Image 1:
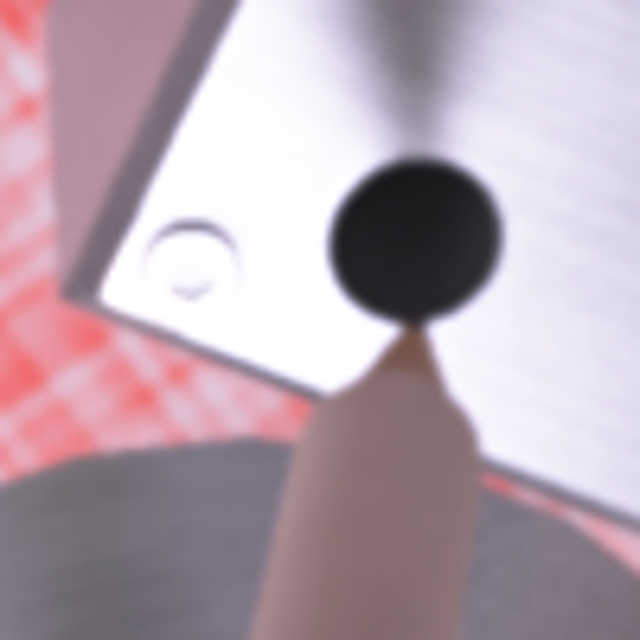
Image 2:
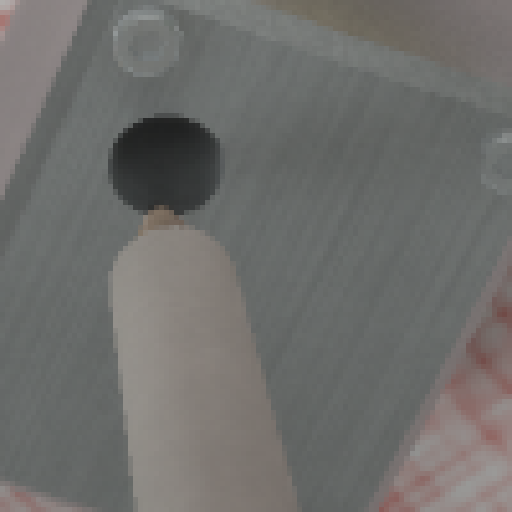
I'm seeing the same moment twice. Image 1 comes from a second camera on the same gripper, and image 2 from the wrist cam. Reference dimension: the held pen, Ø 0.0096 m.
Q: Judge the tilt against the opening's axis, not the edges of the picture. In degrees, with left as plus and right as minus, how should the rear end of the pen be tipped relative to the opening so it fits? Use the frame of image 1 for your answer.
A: -8°
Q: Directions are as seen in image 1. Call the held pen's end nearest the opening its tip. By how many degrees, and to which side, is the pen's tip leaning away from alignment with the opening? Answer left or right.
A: 8 degrees, right
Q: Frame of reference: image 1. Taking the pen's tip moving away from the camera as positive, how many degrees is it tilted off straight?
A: 5°
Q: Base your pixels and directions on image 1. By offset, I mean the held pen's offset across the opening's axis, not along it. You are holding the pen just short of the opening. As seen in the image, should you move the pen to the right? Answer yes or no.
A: Yes
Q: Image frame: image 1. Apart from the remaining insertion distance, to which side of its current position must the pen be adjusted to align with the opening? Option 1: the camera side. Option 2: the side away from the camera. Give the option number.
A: 1
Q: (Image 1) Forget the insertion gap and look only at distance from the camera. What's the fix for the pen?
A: Move it toward the camera.
